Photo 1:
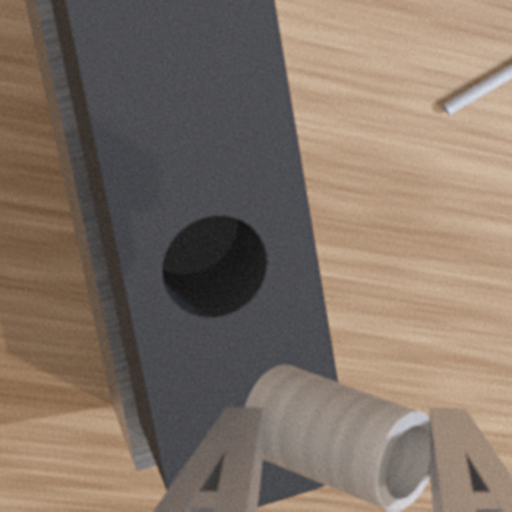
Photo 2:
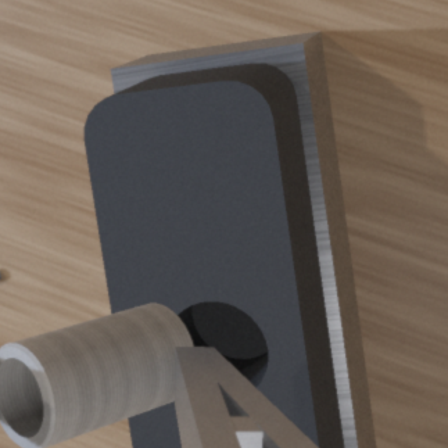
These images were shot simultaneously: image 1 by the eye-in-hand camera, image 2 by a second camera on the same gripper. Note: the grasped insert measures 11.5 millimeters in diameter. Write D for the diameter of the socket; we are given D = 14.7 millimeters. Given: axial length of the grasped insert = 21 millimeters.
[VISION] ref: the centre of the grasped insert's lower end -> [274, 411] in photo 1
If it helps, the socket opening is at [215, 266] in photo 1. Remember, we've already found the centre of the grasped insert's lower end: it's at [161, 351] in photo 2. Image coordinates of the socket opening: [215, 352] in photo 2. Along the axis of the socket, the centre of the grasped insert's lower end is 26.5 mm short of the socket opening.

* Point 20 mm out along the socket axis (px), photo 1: [250, 321]
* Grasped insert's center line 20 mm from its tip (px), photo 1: [404, 460]
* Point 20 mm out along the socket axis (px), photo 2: [183, 407]
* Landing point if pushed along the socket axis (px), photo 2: [207, 286]
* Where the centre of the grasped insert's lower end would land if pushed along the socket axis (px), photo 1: [225, 329]

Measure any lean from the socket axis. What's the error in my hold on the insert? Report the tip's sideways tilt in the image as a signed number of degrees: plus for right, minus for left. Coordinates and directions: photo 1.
-33°

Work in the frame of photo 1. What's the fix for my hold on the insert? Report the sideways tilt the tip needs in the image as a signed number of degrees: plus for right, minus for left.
33°

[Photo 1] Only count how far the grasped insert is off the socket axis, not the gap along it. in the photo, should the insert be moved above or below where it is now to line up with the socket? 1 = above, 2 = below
1

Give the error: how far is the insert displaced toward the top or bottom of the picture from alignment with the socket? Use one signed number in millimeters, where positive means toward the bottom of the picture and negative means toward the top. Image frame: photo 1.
+9.4 mm

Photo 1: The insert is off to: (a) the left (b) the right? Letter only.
b

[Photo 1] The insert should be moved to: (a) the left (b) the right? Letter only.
a

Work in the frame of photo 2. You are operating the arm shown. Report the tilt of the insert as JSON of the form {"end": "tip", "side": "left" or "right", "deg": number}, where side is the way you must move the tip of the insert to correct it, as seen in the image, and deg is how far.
{"end": "tip", "side": "left", "deg": 33}

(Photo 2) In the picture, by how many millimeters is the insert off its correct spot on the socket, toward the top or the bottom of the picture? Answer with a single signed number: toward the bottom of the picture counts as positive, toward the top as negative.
-9.4 mm
